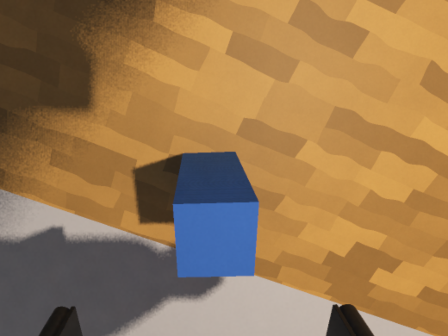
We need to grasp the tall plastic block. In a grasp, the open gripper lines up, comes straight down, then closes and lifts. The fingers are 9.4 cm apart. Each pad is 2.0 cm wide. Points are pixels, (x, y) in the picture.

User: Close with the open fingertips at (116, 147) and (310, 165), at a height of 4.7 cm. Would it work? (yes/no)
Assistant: no
